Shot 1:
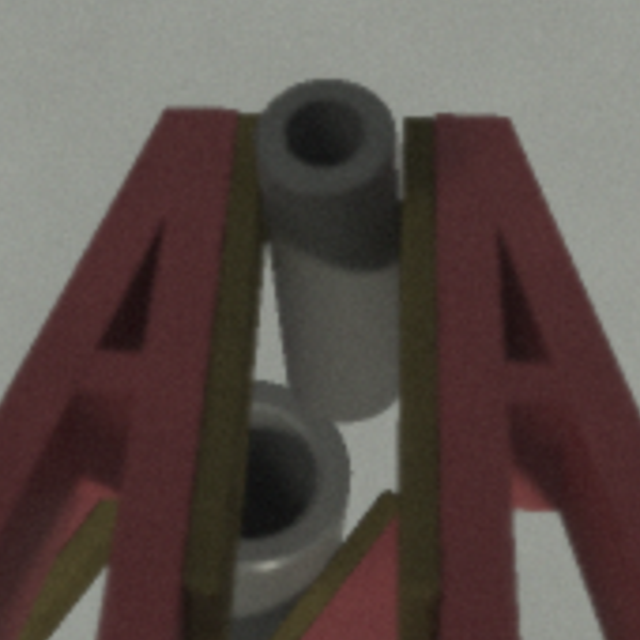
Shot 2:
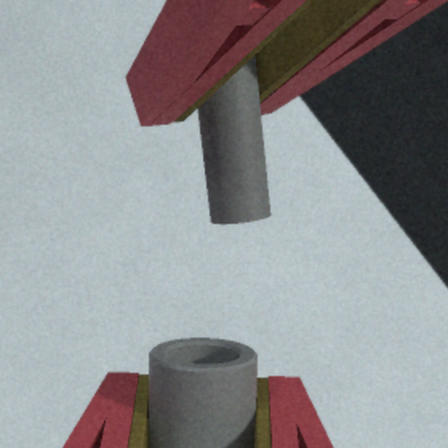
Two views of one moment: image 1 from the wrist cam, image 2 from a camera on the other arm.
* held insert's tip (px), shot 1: [346, 369]
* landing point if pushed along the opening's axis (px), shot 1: [332, 468]
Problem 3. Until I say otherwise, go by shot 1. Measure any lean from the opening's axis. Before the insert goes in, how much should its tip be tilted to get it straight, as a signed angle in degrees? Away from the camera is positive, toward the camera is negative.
+5°
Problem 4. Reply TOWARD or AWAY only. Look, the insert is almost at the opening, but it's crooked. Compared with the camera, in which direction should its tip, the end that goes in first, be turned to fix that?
AWAY
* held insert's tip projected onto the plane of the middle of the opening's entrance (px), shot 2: [236, 344]
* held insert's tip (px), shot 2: [240, 218]
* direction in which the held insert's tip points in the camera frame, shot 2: [0.12, 0.94, 0.31]
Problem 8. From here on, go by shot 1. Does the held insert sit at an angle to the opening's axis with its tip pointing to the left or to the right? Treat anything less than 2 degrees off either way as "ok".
right
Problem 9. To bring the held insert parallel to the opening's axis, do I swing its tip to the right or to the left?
left
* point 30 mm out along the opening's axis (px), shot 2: [207, 120]
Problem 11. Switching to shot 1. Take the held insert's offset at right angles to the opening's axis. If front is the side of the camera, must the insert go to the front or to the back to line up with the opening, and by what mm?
To the front, 0.9 mm.
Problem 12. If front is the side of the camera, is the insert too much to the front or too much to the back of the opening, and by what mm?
Too much to the back, 0.9 mm.
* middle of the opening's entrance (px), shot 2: [203, 352]
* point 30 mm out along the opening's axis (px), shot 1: [260, 286]
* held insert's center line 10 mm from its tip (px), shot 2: [232, 141]
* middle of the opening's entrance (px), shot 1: [249, 471]
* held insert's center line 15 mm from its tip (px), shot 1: [335, 245]
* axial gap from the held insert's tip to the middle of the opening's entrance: 17.3 mm
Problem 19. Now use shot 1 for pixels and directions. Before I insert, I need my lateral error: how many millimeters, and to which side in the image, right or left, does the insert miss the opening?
5.9 mm, right
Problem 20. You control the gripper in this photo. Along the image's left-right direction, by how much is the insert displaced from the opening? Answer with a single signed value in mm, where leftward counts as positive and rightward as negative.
-5.9 mm
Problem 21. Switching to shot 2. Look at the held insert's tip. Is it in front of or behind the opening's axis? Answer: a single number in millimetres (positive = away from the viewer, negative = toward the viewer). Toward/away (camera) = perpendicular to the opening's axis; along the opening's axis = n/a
3.9
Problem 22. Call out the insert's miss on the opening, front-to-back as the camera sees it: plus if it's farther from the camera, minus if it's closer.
+3.9 mm
